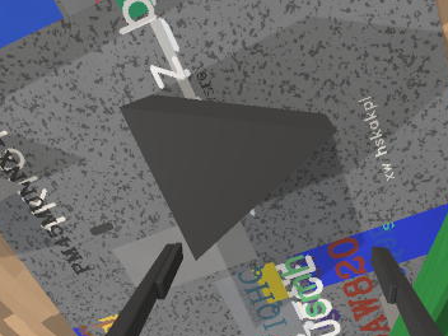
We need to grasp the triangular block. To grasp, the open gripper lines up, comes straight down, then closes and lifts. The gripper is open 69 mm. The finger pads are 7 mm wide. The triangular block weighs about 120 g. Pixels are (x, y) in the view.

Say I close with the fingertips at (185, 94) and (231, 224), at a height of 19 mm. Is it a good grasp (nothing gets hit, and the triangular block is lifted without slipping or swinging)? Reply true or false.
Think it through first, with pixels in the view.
Way in: clear.
The fingers overlap it by 23 mm from their tips.
Width at the pads: 61 mm
Once gripped, the pads press on it about 25° from head-on.
Weight: about 120 g
Center of mass: (223, 157), 8 mm horizontally from the middle of where it's gripped
The pads can hold that.
Answer: true
